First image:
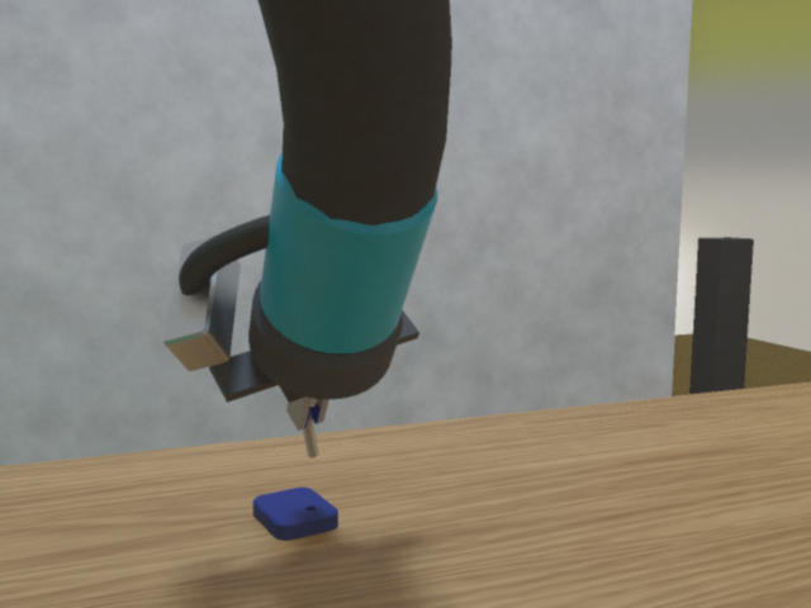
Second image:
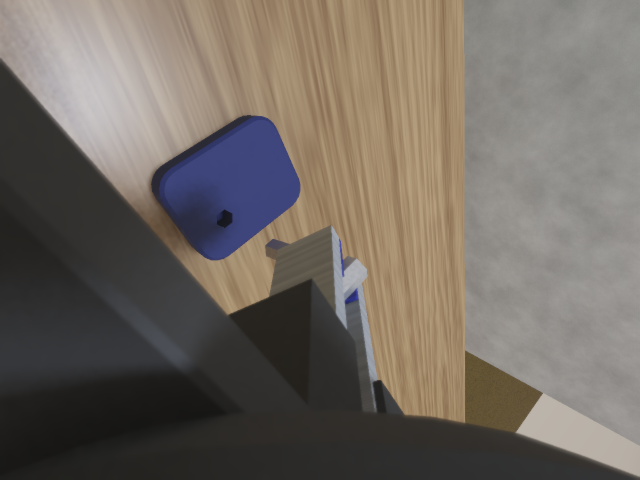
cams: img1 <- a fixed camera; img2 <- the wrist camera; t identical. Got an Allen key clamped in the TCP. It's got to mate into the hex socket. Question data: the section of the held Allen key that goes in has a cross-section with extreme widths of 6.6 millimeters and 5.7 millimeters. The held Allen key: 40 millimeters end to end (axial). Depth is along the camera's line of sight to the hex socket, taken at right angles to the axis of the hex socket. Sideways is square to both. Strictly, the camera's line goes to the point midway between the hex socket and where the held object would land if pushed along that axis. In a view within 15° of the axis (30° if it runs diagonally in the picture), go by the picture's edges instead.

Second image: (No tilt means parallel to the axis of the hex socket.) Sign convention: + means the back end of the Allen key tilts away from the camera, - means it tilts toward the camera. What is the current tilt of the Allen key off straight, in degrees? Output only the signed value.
-10

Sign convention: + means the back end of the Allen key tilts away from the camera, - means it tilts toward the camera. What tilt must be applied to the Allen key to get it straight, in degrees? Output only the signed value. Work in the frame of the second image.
+10

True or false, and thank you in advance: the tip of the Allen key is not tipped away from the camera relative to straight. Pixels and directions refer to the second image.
False

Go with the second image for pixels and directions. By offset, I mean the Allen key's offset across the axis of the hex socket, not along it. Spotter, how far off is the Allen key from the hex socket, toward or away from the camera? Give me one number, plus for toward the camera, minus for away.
-2.0 mm

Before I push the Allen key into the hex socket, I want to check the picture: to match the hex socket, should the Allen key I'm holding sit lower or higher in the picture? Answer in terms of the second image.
higher

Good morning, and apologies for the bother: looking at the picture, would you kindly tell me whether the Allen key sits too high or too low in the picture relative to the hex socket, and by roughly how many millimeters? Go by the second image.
Too low, by 0.9 mm

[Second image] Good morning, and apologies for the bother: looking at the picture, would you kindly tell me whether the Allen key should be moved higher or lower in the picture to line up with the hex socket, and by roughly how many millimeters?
Higher, by 0.9 mm

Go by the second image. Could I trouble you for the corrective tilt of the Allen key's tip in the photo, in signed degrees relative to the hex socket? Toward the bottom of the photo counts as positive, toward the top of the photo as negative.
-4°

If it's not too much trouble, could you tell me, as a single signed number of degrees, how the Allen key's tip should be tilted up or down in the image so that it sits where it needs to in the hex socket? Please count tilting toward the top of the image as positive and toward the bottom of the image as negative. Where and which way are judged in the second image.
+4°
